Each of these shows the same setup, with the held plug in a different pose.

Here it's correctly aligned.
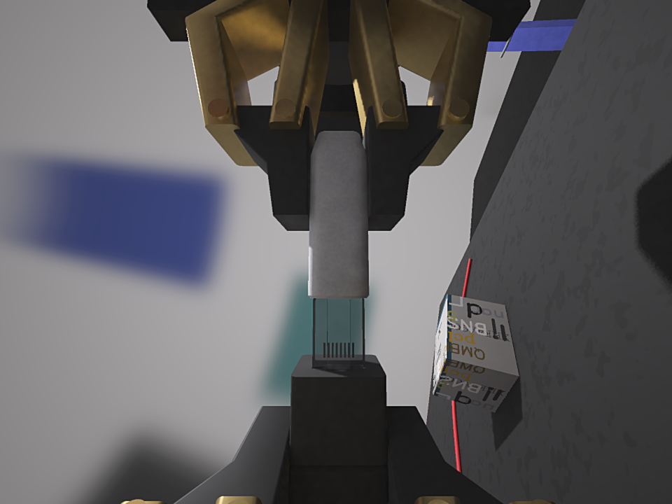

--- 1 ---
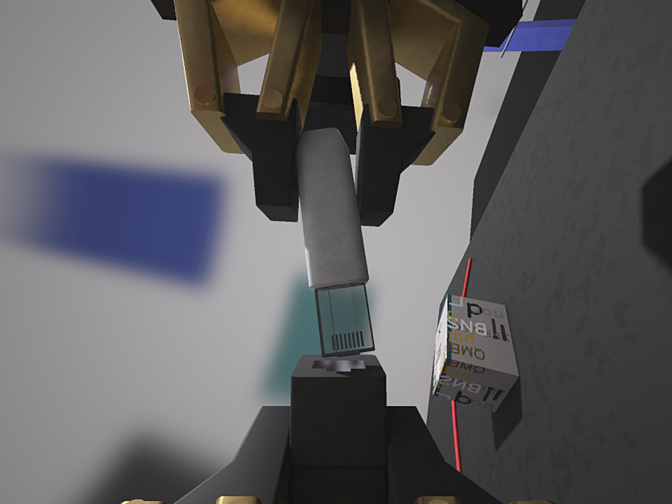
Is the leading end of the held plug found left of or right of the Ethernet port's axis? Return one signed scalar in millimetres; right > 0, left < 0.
2

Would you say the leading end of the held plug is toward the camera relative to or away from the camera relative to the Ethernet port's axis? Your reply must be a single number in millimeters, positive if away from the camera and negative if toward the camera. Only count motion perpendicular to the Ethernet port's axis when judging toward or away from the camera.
-1

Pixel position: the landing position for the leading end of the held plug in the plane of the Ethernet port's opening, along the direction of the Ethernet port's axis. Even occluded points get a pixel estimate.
(348, 365)
